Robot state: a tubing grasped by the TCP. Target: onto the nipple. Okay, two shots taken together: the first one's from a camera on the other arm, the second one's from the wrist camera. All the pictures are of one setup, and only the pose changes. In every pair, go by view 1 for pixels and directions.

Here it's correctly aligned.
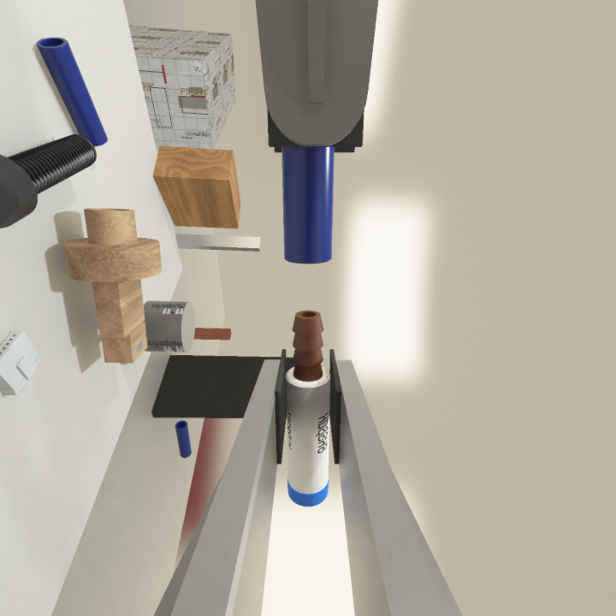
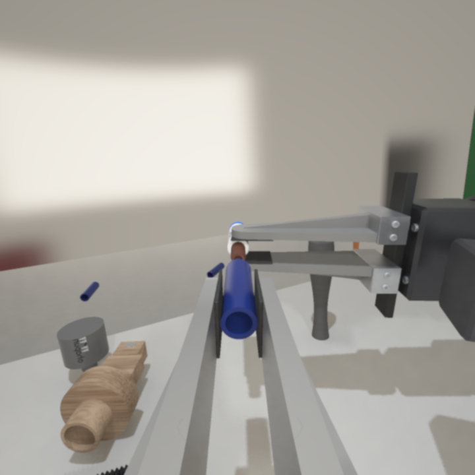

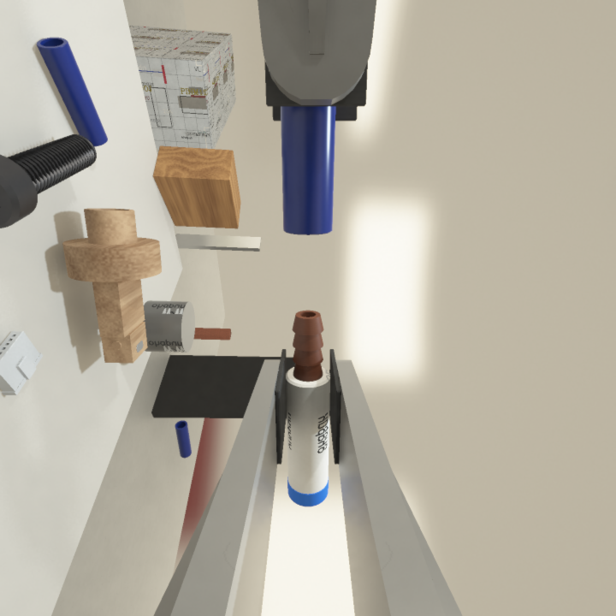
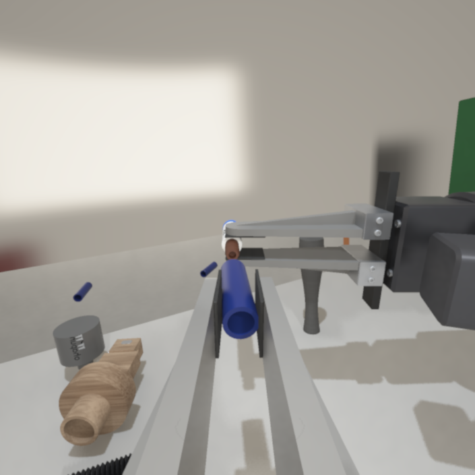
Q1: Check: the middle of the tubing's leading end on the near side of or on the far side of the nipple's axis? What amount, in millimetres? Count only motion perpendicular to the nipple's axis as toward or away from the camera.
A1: 0.0 mm

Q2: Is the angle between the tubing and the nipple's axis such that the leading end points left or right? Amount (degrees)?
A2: 0 degrees
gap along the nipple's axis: 24.7 mm

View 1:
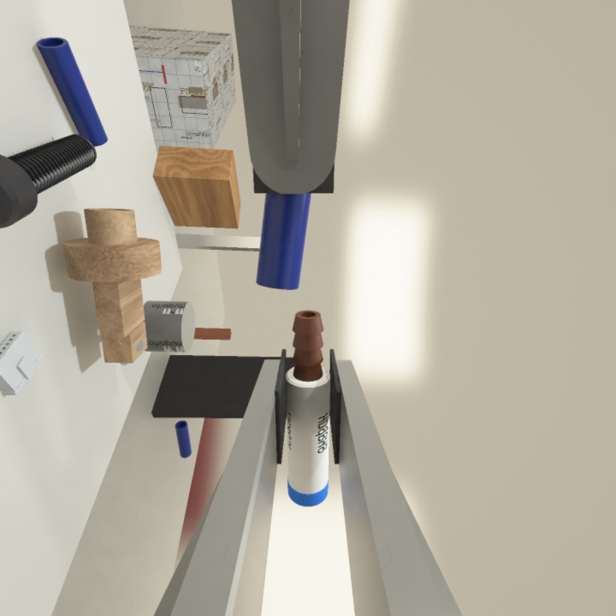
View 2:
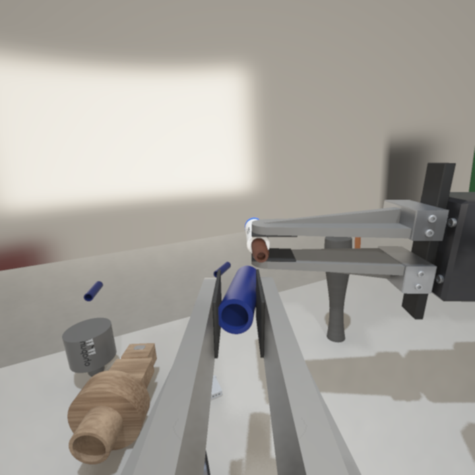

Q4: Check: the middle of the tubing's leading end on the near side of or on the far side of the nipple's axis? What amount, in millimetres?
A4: 8.2 mm to the far side

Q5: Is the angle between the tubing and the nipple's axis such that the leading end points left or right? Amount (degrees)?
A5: 8 degrees left
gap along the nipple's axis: 6.8 mm

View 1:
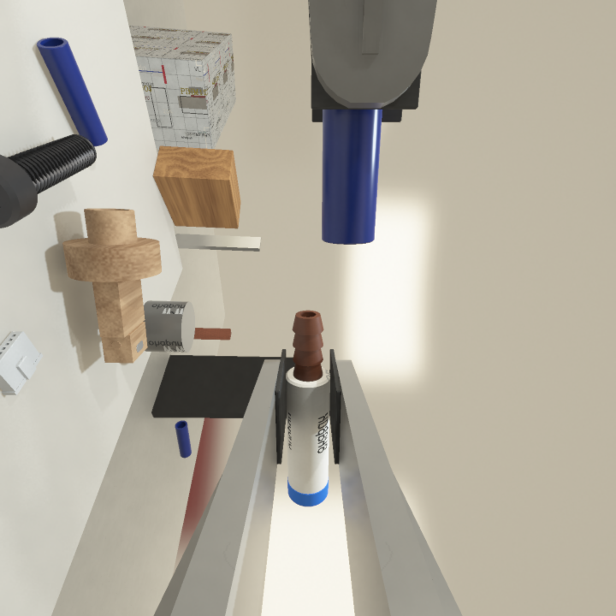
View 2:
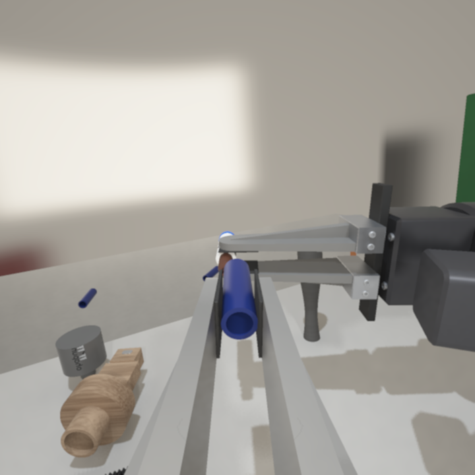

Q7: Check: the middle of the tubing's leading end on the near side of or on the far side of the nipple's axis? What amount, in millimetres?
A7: 6.8 mm to the near side

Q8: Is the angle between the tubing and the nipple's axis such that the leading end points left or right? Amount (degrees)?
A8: 0 degrees
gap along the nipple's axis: 23.1 mm

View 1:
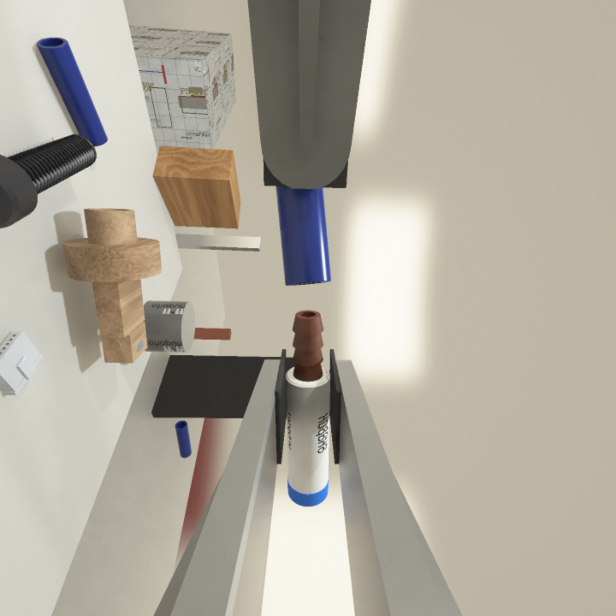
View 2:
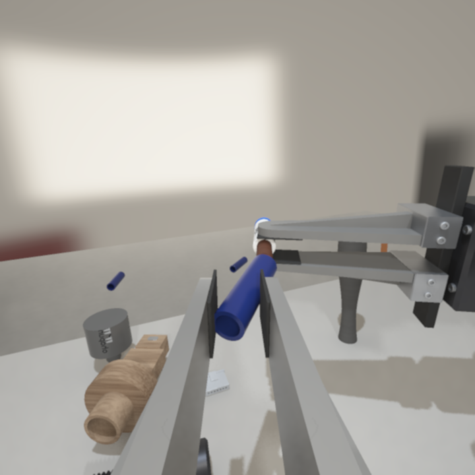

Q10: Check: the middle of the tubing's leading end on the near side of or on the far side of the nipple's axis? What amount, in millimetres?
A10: 0.1 mm to the far side

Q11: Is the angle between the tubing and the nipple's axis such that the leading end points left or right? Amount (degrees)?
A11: 5 degrees right
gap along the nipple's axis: 9.5 mm
